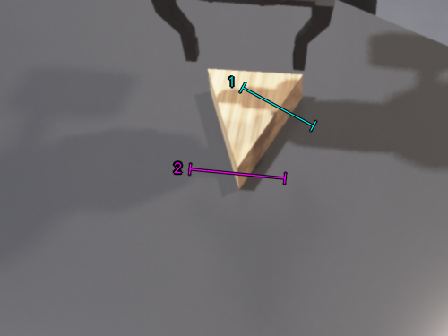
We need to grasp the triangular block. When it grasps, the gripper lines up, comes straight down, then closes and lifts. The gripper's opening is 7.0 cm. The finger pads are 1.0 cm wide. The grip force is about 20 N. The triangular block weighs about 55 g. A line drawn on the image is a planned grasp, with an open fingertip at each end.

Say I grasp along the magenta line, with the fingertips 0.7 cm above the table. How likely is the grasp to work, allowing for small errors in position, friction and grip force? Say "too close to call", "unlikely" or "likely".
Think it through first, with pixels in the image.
Open fingertips: (190, 169) and (285, 178)
Way in: clear.
The fingers overlap it by 1.8 cm from their tips.
Width at the pads: 0.9 cm
Once gripped, the pads press on it about 20° from head-on.
Weight: about 55 g
Center of mass: (250, 112), 5.7 cm horizontally from the middle of where it's gripped
The pads can hold that.
Answer: likely
